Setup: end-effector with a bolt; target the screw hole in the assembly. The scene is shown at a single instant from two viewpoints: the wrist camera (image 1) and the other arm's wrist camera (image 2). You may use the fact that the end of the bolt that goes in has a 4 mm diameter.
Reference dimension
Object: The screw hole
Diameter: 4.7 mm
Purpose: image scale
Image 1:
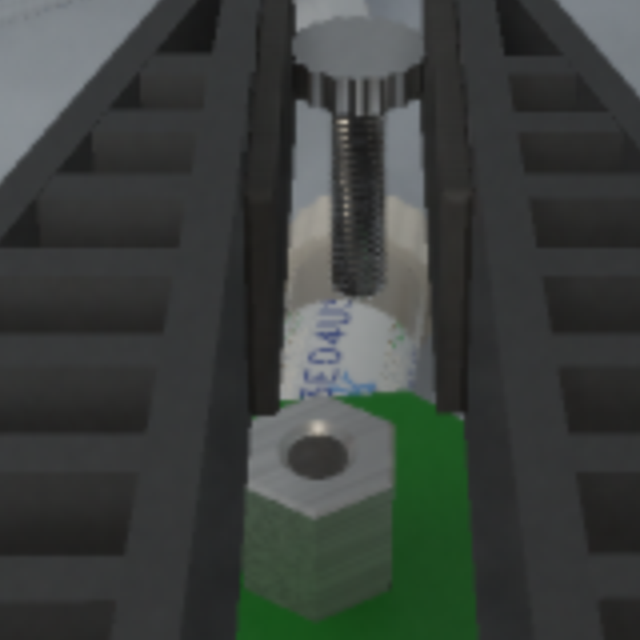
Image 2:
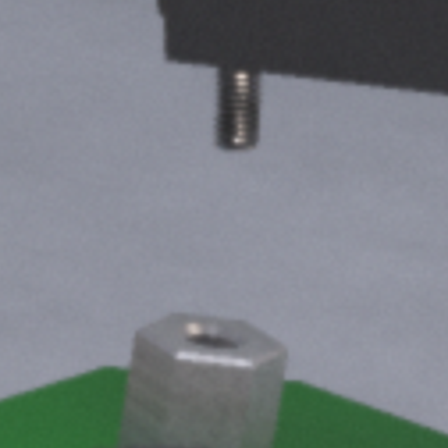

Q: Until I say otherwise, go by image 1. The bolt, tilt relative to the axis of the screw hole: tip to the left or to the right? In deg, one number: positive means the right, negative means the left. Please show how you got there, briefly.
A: Tip at [358, 285]
10 mm back along its center line: [358, 163]
If it were straight, that would be at [359, 174]
The difference has a component of 0.8 px to the left
At about 14.46 px/mm, that's 0.8 / 14.46 = 0.1 mm
Its top leans asin(0.1 / 10) = 1° that way, so its tip points to the right
Final answer: 1
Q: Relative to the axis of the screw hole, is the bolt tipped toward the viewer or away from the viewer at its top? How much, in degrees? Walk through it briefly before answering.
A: Tip at [358, 285]
10 mm back along its center line: [358, 163]
If it were straight, that would be at [359, 174]
The difference has a component of 11.0 px away from the viewer
At about 8.82 px/mm, that's 11.0 / 8.82 = 1.2 mm
Its top leans asin(1.2 / 10) = 7° that way, so its tip points toward the viewer
Final answer: 7 degrees away
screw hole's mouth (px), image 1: [318, 449]
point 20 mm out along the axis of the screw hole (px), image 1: [317, 244]
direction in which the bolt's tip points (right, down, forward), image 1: [-0.01, 0.90, 0.43]
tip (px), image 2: [236, 145]
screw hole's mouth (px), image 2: [212, 336]
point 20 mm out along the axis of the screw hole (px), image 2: [249, 109]
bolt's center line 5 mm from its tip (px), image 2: [238, 87]
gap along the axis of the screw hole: 16.0 mm
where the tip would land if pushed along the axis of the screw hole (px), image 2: [207, 324]
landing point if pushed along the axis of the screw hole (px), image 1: [356, 447]
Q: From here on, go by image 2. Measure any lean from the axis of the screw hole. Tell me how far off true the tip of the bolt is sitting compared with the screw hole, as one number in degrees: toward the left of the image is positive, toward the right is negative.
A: -7°
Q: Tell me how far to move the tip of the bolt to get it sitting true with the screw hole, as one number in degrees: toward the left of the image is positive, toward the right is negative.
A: 7°
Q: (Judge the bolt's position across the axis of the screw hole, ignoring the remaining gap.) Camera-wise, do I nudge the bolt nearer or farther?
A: nearer
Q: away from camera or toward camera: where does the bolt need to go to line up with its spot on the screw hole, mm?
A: toward camera, 2.9 mm
